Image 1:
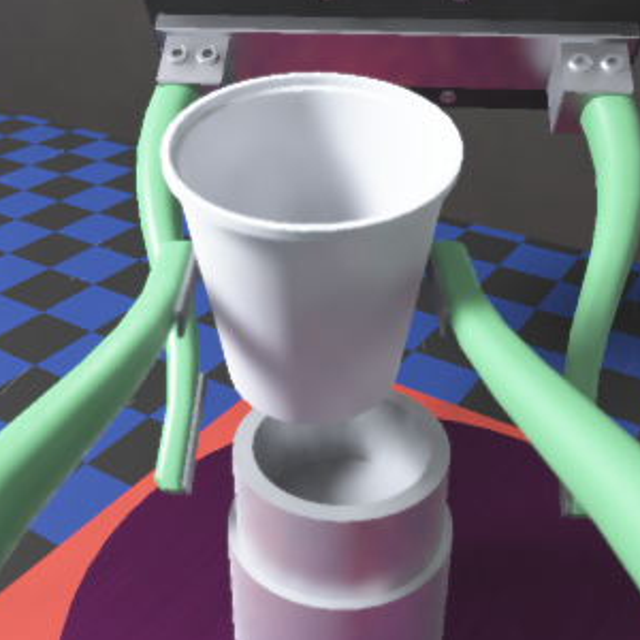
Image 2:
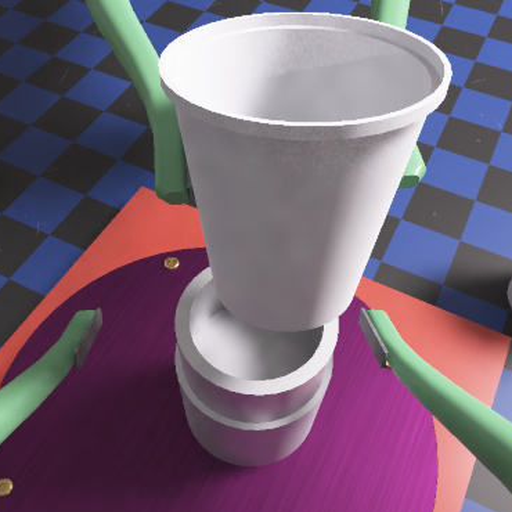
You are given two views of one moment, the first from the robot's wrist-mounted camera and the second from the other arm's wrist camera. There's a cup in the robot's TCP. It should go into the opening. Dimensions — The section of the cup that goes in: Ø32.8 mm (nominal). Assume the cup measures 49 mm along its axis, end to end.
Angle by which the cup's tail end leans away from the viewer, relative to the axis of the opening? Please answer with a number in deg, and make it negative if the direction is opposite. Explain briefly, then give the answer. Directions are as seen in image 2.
Lower end at [284, 279]
30 mm back along its center line: [293, 163]
If it were straight, that would be at [298, 183]
The difference has a component of 22.9 px away from the viewer
At about 3.77 px/mm, that's 22.9 / 3.77 = 6.1 mm
Its tail end leans asin(6.1 / 30) = 12° that way, so its lower end points toward the viewer
=> 12
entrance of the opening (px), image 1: [341, 442]
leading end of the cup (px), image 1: [314, 359]
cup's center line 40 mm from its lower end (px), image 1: [312, 187]
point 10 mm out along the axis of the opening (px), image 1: [342, 402]
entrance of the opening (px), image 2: [256, 319]
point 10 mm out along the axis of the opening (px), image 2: [258, 298]
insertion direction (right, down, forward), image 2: [0.00, 0.50, 0.87]
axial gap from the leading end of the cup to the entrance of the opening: 19.3 mm
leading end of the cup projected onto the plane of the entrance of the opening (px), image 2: [277, 322]
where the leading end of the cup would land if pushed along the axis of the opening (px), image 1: [314, 438]
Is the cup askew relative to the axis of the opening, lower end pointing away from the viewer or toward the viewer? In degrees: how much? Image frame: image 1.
away, 12 degrees
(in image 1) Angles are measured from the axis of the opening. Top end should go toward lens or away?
away
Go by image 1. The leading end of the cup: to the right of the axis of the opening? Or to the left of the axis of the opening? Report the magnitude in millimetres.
left, 5.6 mm
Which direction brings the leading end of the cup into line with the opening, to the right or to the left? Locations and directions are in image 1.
right
